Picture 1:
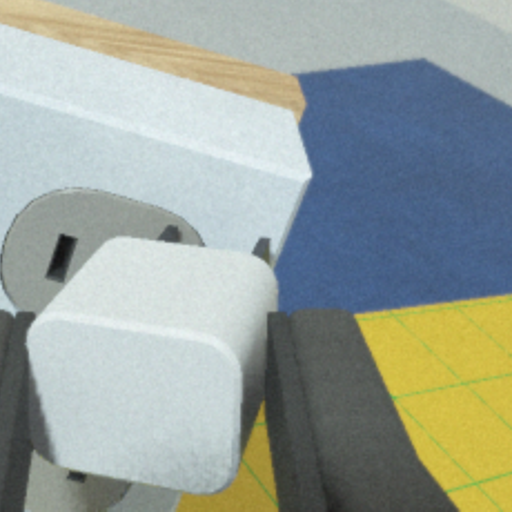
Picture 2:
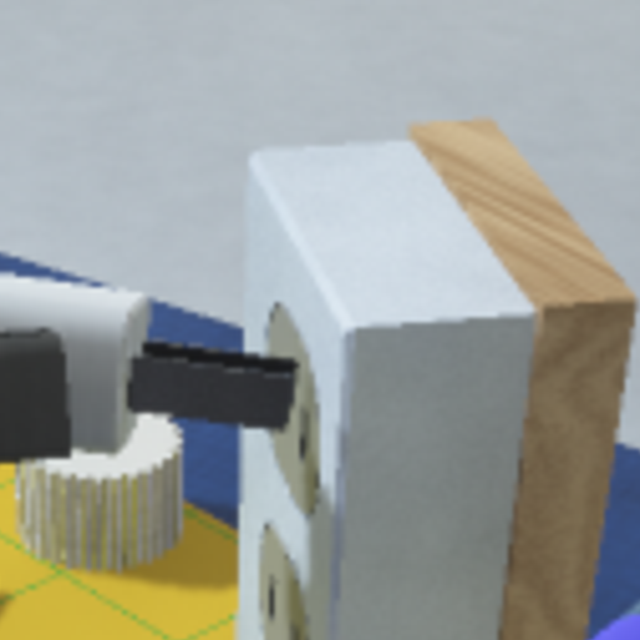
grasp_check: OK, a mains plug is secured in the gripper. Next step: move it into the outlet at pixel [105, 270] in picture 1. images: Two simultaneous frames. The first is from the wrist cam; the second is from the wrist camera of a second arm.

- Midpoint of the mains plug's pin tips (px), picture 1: (218, 252)
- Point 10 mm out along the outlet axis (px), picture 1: (101, 313)
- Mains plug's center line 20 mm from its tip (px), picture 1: (181, 315)
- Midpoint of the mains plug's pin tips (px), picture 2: (293, 395)
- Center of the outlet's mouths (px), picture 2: (291, 411)
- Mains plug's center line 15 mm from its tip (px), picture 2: (167, 378)
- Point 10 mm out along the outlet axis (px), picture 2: (213, 417)
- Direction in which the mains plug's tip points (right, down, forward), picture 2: [0.99, 0.14, -0.01]
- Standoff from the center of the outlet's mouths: 3.4 mm
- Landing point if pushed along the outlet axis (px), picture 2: (321, 393)
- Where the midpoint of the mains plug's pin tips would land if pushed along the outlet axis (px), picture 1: (217, 239)
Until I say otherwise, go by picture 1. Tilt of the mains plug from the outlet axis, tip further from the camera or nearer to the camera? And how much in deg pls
10 deg further
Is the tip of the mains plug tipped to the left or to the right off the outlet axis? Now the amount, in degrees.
16 deg right
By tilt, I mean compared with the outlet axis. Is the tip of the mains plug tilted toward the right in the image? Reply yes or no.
yes
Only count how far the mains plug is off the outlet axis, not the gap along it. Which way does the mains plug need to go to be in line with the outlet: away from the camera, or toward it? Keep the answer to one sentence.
It needs to go away from the camera.
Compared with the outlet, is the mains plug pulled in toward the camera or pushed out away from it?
Pulled in
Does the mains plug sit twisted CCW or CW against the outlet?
It sits twisted 18° CCW.
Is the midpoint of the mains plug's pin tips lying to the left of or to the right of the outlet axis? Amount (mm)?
15.7 mm right
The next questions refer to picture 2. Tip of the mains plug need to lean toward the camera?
No
